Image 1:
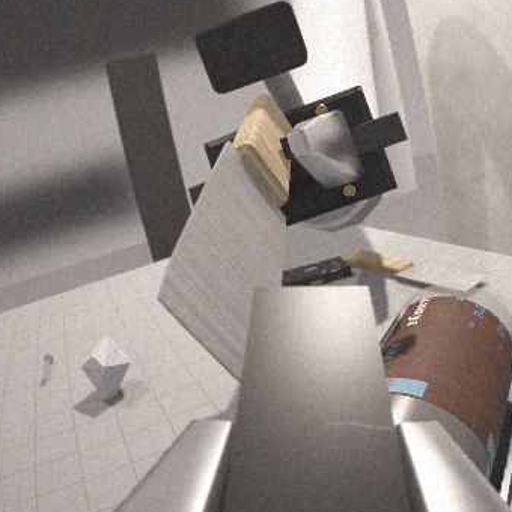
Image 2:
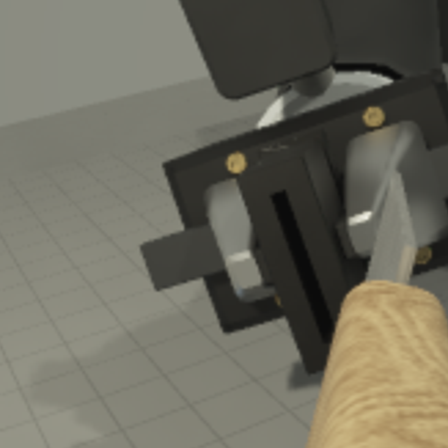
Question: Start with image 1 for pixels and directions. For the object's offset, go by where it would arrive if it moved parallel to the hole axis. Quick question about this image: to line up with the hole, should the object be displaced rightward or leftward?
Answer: It should be displaced rightward.

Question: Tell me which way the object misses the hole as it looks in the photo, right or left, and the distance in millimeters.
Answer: Left, 13.1 millimeters
